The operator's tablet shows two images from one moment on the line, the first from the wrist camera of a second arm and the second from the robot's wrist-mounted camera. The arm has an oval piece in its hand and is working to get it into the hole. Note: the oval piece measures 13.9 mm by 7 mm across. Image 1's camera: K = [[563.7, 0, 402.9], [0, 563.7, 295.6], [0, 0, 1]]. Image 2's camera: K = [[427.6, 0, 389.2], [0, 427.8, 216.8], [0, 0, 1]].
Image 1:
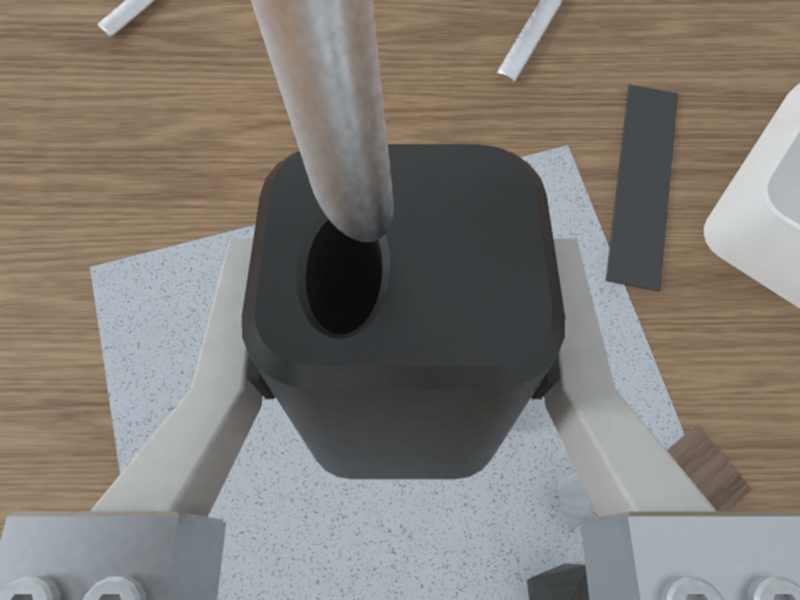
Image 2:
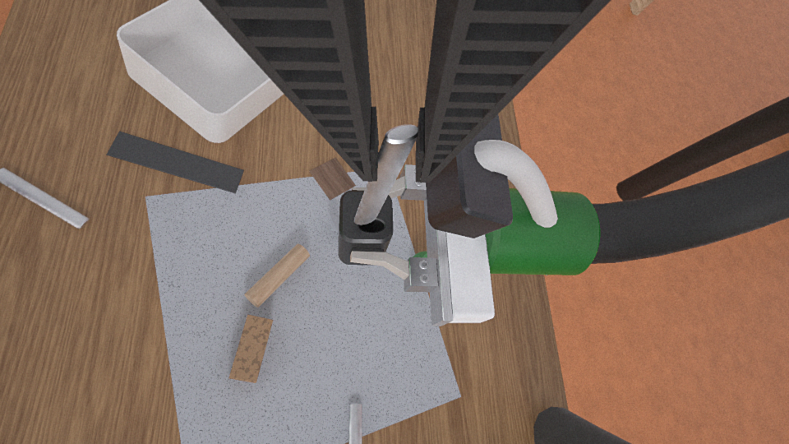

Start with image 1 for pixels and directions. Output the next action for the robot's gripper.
Swing the oval piece's tail end 3° to the right and 3° away from the viewer, pivoting on its leading end. Twist it 22° clockwise, as seen from its tail end. Move the oval piece 1.9 mm to the left and 3.9 mm toward the viewer. Then guide it straight in.
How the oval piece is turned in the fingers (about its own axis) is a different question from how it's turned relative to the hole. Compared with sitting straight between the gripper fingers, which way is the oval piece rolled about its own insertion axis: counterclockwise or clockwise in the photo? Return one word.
counterclockwise
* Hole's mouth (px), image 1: [343, 265]
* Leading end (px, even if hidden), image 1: [350, 187]
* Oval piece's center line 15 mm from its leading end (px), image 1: [323, 63]
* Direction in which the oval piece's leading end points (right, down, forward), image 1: [0.04, 0.41, 0.91]
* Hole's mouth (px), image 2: [371, 225]
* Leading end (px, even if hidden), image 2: [365, 218]
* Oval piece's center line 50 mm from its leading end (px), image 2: [381, 182]
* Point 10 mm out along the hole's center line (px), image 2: [373, 218]
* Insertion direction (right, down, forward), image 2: [-0.13, 0.37, 0.92]
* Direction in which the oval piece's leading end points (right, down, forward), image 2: [-0.19, 0.32, 0.93]
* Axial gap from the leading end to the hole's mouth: 7.5 mm
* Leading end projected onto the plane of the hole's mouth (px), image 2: [364, 223]
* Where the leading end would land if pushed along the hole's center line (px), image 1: [356, 232]
